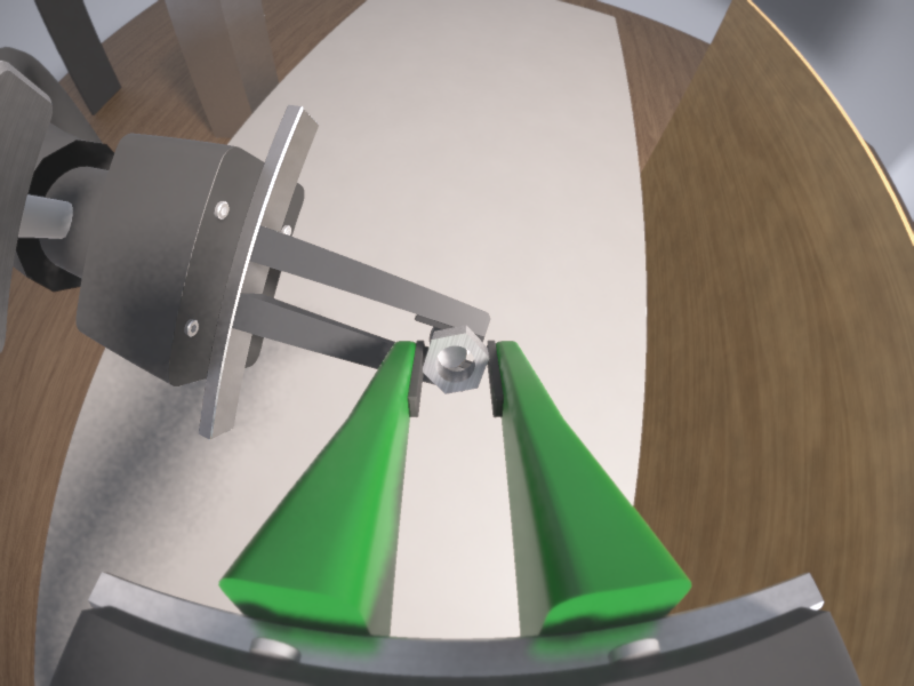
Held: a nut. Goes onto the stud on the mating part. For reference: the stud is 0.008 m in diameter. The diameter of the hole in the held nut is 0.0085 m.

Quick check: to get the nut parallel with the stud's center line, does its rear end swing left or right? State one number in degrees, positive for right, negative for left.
1
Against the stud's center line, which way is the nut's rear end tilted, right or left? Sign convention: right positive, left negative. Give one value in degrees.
-1
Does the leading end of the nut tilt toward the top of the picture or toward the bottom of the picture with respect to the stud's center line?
Up
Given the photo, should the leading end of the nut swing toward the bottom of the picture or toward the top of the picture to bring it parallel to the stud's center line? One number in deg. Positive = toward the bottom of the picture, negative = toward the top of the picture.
11
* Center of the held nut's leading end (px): (456, 354)
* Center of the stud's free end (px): (450, 352)
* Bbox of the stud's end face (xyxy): [434, 336, 466, 368]
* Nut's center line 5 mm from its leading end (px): (455, 361)
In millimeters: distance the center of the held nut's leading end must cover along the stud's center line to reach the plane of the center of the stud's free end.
Hard to tell when looking along the axis: about 0 to 11 mm. A look from the side would settle it.
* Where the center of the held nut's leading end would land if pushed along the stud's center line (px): (456, 352)
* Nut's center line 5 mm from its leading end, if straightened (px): (456, 357)
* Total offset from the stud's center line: 1 mm
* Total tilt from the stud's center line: 11°
